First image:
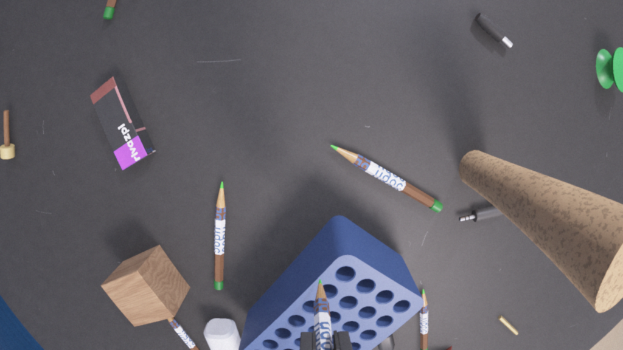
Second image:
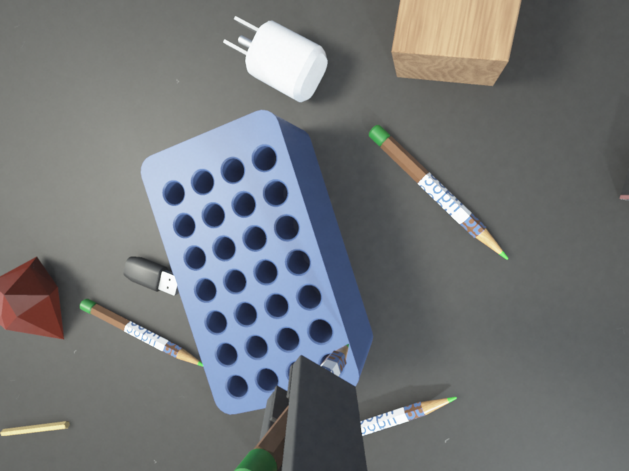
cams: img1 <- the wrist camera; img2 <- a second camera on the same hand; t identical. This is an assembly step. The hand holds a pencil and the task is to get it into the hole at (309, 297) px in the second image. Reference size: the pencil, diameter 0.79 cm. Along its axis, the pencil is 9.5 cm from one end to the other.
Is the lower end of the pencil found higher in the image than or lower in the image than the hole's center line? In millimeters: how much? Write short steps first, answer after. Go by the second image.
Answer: Leading end at (348, 344), hole at (309, 297)
Gap along the axis ≈ 4.3 mm
Pushed straight in, it lands at (349, 341)
Its miss has a component of 40.8 px toward the bottom of the picture
Scale that way ≈ 2.2 px/mm
Offset = 40.8 / 2.2 = 18.5 mm
Final answer: 18.5 mm lower
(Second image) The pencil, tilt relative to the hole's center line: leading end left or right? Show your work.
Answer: Leading end at (348, 344)
50 mm back along its center line: (311, 395)
If it were straight, that would be at (320, 400)
The difference has a component of 9.0 px left
At about 3.11 px/mm, that's 9.0 / 3.11 = 2.9 mm
Its tail end leans asin(2.9 / 50) = 3° that way, so its leading end points right
Final answer: right
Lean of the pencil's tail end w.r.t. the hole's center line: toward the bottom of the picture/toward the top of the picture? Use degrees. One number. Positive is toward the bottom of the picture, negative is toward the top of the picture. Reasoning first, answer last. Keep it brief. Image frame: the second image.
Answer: Leading end at (348, 344)
50 mm back along its center line: (311, 395)
If it were straight, that would be at (320, 400)
The difference has a component of 3.5 px toward the top of the picture
At about 3.05 px/mm, that's 3.5 / 3.05 = 1.1 mm
Its tail end leans asin(1.1 / 50) = 1° that way, so its leading end points toward the bottom of the picture
Final answer: -1
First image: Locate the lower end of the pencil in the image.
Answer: (319, 279)
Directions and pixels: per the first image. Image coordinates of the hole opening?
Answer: (311, 307)
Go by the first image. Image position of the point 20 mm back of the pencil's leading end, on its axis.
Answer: (321, 304)
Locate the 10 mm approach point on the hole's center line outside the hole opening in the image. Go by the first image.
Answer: (311, 318)
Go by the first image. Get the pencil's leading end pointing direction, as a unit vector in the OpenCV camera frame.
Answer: [-0.01, -0.35, 0.94]
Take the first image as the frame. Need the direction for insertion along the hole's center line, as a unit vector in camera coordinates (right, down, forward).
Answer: [0.00, -0.29, 0.96]
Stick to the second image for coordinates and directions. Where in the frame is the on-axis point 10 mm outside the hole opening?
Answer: (302, 302)
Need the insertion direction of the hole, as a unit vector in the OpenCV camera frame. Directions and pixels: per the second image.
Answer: [0.25, -0.09, 0.96]
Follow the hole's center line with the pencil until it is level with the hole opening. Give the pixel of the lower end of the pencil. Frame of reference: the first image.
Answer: (319, 275)
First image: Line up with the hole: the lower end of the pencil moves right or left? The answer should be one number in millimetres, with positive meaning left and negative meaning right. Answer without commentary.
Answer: 5.2
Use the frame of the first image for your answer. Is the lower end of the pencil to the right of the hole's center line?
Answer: yes
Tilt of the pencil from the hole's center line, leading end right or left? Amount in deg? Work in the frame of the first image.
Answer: 1 degree left
